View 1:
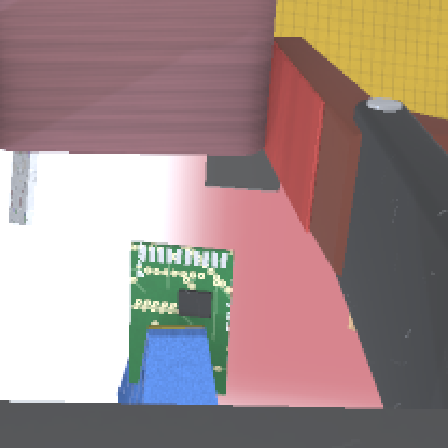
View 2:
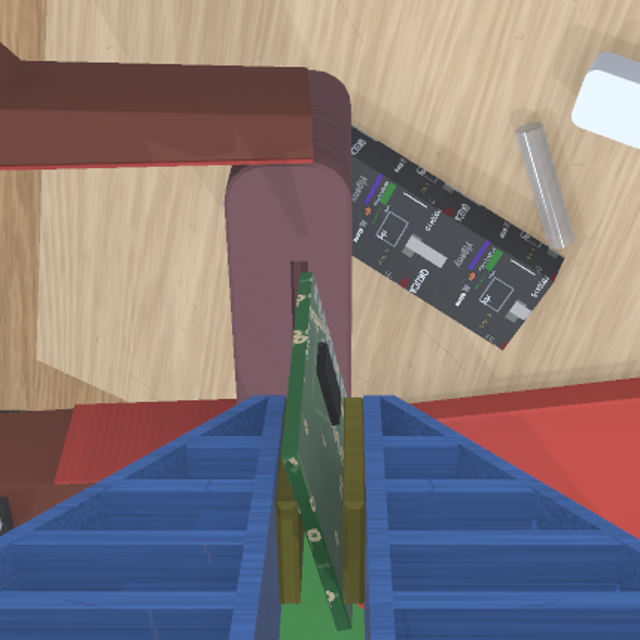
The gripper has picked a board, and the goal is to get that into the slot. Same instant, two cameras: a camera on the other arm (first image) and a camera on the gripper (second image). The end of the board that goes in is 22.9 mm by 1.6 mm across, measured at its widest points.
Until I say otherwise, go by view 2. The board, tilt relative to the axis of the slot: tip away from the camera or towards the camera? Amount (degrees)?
1° away
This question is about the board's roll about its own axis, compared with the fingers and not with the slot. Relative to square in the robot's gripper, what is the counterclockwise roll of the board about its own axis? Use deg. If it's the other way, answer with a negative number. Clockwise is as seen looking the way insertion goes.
13
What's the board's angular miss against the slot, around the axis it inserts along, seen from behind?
13 degrees counterclockwise
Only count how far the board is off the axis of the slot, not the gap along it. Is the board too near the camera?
Yes
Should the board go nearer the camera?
No
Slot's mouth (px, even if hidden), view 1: (126, 139)
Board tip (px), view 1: (182, 246)
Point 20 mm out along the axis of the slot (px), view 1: (123, 228)
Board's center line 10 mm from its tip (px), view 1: (180, 287)
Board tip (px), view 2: (327, 349)
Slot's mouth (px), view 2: (301, 329)
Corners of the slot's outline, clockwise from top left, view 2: (290, 261), (308, 261), (310, 392), (294, 392)
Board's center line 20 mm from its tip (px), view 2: (323, 446)
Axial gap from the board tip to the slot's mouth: 25.9 mm
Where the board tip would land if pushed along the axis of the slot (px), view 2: (330, 253)
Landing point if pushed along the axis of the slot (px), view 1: (187, 134)
